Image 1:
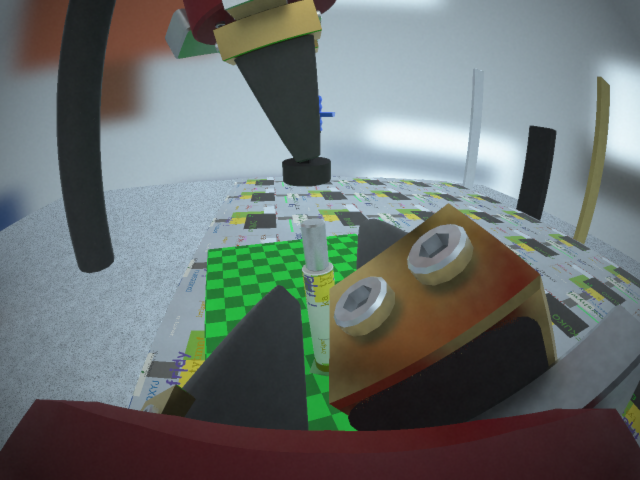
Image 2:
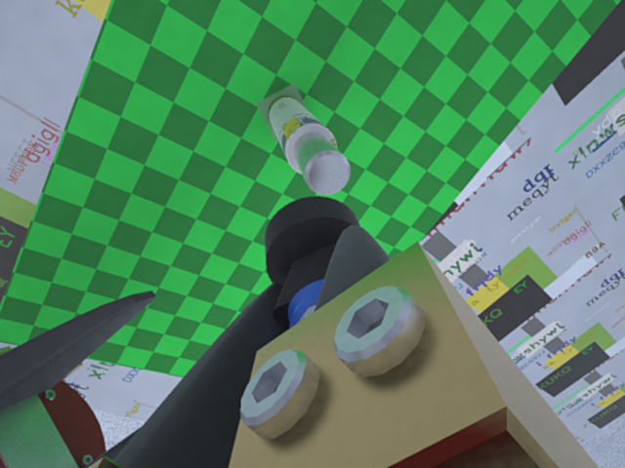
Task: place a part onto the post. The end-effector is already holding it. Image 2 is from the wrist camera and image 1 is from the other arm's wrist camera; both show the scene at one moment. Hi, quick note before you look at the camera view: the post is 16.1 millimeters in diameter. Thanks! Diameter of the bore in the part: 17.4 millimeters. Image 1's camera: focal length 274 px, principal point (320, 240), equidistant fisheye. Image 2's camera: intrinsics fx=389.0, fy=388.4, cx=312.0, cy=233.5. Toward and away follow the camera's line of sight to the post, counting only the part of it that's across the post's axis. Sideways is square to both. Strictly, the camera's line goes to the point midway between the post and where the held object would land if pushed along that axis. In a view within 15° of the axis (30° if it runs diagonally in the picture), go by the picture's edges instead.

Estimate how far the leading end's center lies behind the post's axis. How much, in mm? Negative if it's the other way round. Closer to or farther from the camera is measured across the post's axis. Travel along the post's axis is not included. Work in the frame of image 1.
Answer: -14

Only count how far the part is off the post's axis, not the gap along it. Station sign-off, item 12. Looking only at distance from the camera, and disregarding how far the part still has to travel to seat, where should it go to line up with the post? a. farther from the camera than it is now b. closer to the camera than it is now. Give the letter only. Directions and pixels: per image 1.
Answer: a

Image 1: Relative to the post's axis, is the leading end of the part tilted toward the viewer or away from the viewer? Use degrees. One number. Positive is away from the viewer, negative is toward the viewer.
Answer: 7.1

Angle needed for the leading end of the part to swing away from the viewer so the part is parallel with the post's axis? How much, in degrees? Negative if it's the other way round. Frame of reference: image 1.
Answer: -7.1

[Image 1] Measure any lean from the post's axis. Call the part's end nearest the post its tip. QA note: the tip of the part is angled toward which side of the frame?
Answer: Left

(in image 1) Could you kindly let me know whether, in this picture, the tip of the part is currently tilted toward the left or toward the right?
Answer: The tip is tilted toward the left.
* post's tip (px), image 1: (312, 221)
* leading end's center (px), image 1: (306, 179)
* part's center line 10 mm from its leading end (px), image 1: (306, 162)
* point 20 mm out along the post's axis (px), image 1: (309, 191)
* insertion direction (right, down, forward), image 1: [0.09, 0.92, 0.37]
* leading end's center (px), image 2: (312, 238)
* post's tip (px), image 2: (328, 174)
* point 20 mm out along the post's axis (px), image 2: (342, 194)
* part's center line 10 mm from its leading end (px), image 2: (318, 259)
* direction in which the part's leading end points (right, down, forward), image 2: [-0.13, -0.56, 0.82]
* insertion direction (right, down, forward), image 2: [-0.18, -0.43, 0.88]
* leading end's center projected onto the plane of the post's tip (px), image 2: (297, 200)
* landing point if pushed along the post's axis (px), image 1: (312, 228)

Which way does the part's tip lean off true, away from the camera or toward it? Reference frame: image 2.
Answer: Toward

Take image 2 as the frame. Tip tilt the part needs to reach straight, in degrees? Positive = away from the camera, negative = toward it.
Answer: +5.9°

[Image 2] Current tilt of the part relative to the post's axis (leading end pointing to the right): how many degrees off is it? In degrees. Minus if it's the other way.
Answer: 5.7

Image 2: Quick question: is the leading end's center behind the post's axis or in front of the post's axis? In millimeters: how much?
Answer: 3 mm behind

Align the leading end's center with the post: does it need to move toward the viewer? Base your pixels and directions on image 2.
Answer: yes
